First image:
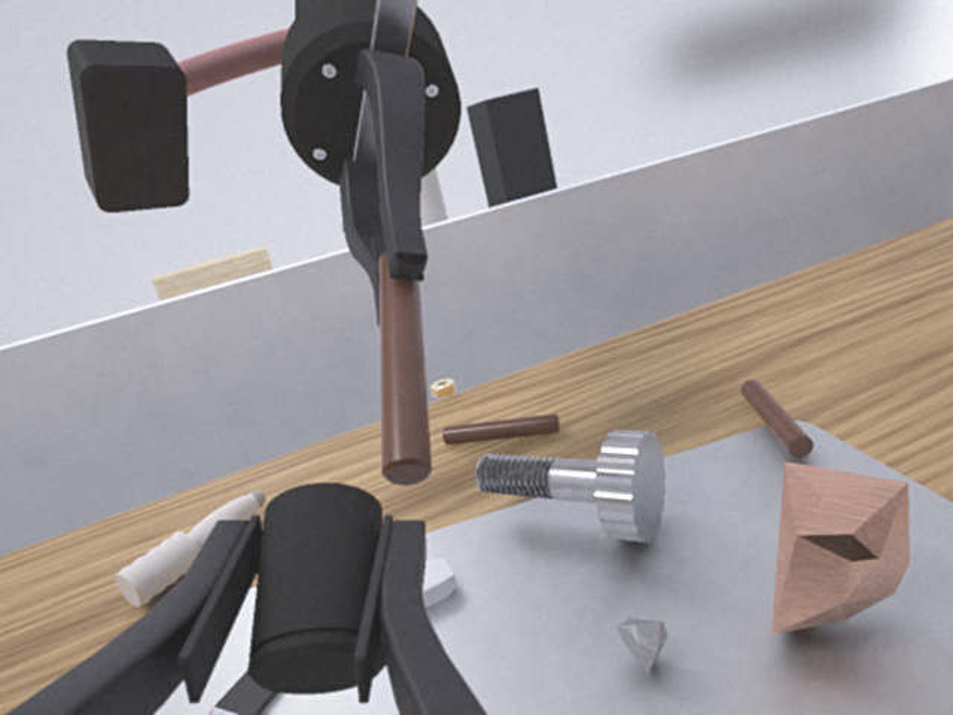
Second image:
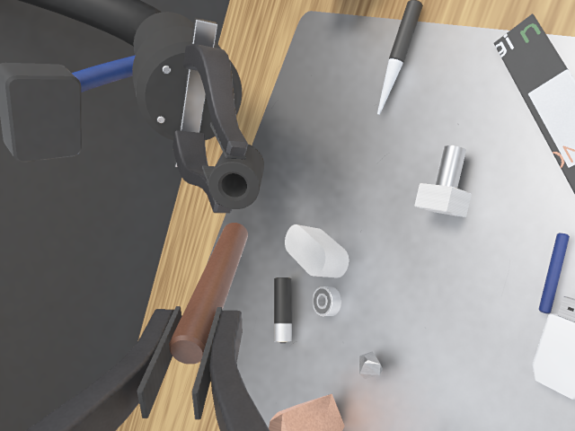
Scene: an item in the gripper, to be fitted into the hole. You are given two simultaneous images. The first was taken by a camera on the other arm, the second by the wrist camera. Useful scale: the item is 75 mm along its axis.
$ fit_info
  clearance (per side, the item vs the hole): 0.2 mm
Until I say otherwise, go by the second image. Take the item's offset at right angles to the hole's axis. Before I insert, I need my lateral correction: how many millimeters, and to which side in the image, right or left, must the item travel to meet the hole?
8 mm, left

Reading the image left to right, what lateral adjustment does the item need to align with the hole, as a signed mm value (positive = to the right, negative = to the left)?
-8 mm

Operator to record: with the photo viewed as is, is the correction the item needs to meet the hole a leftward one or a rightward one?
Leftward

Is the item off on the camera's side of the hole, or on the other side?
the other side

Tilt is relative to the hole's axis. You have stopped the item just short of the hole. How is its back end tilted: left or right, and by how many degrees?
Left, 3°

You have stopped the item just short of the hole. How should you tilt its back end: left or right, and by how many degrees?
Right, 3°

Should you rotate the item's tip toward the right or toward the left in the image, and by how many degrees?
Toward the left, 3°
